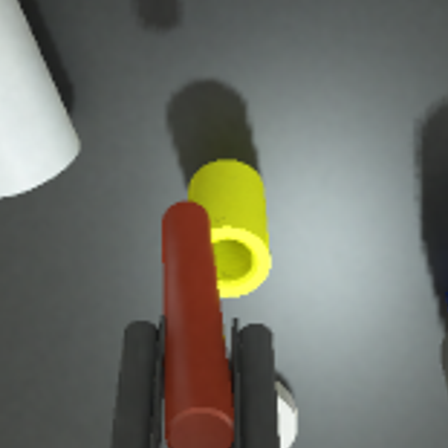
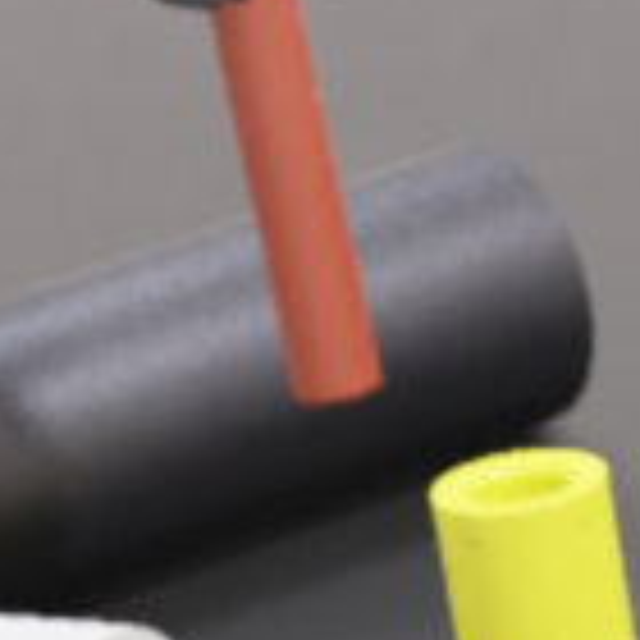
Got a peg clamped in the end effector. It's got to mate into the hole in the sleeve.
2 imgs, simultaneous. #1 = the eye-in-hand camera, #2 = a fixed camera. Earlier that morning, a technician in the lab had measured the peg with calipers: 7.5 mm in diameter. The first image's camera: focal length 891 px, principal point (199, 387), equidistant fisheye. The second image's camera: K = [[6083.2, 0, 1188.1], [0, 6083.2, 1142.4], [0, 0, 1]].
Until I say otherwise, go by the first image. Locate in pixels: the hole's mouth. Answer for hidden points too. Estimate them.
(227, 263)
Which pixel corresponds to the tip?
(186, 221)
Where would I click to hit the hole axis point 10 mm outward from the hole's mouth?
(228, 298)
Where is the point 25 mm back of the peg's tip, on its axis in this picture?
(191, 299)
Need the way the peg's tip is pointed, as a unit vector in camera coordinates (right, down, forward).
[-0.04, -0.57, 0.82]
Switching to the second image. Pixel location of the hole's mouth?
(519, 482)
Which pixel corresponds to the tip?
(339, 394)
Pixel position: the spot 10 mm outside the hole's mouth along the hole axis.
(500, 371)
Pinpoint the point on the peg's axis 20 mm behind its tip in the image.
(288, 164)
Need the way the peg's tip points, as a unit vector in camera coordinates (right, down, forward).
[0.18, 0.94, 0.30]
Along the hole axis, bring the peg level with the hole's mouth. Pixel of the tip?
(355, 483)
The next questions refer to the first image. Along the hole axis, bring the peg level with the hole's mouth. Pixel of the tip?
(187, 195)
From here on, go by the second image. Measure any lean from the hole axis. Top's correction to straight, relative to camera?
9° toward the camera.
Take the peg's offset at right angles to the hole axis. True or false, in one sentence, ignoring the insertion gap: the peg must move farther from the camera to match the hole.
False, it must not move farther from the camera.
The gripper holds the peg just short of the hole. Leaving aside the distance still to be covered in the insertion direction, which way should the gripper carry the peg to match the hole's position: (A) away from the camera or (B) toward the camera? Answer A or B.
B
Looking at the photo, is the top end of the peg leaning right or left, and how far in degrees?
Left, 2°
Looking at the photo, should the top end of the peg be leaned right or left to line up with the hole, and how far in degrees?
Right, 2°
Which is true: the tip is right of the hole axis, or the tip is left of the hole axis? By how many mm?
13.7 mm left
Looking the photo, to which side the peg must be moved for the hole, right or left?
Right
